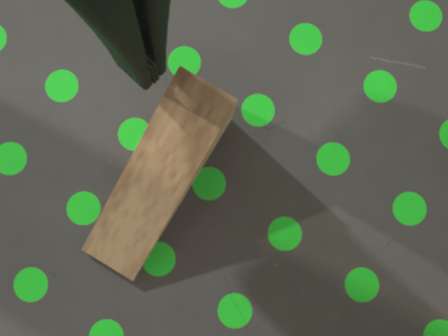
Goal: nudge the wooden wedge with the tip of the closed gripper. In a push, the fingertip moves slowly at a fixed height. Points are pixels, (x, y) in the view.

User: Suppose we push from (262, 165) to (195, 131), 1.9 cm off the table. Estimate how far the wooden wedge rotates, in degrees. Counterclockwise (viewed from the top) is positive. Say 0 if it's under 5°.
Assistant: 20
